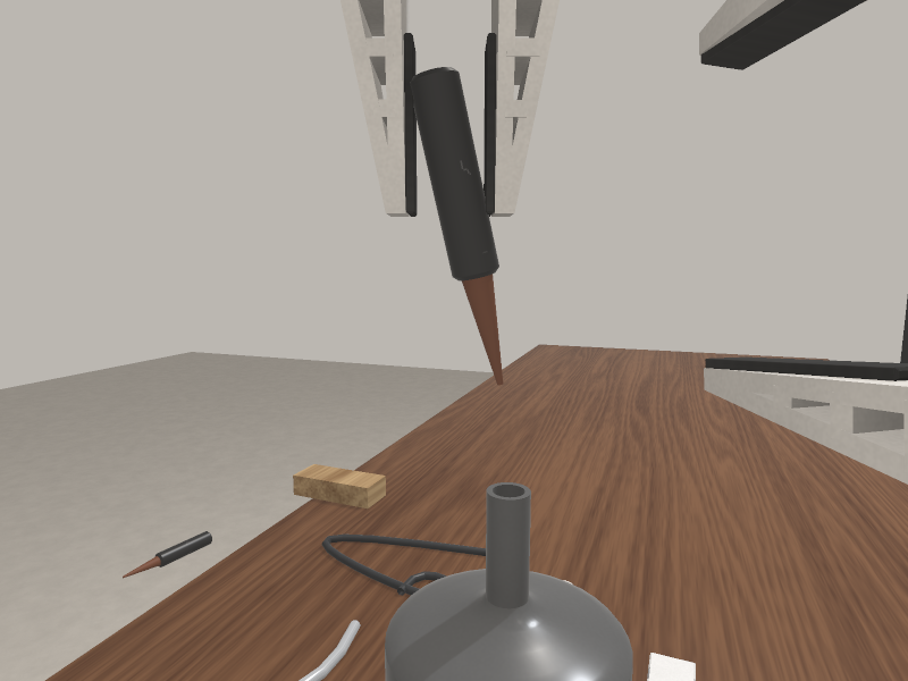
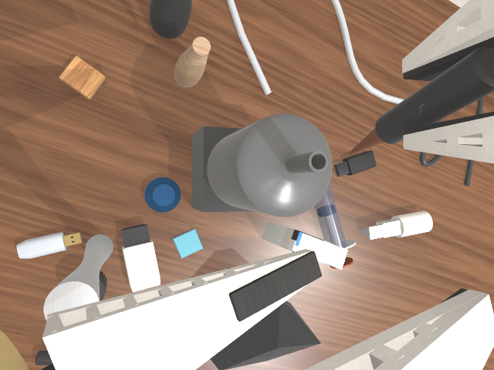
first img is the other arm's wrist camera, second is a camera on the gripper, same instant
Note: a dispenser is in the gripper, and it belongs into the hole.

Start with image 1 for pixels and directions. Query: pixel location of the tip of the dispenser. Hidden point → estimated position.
(500, 384)
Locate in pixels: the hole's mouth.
(508, 490)
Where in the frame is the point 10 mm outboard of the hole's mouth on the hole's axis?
(509, 448)
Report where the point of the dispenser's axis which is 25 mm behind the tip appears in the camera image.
(476, 274)
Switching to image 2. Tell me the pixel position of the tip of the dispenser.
(351, 152)
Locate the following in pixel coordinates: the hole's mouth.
(318, 161)
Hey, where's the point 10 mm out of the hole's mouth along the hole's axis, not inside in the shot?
(330, 160)
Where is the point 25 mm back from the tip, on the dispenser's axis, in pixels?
(388, 129)
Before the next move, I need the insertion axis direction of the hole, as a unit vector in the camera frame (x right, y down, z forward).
[-0.31, 0.00, 0.95]
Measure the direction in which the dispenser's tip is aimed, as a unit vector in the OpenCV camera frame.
[-0.22, 0.22, 0.95]
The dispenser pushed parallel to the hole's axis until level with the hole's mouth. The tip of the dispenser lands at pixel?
(320, 157)
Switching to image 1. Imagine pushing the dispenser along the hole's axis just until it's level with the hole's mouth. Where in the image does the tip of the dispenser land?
(499, 489)
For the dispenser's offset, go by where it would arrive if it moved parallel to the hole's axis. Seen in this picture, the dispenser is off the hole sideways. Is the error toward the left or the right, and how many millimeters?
Toward the left, 2.2 mm
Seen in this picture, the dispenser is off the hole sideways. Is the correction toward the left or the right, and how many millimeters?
Toward the right, 2.2 mm
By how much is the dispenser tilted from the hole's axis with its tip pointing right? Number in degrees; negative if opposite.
12
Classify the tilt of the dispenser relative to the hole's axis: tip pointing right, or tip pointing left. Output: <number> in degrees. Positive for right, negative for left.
12
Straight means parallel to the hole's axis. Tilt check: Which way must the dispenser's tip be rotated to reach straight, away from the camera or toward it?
The tip must be rotated 6° toward the camera.
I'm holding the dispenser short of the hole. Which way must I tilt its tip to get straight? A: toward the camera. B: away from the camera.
A
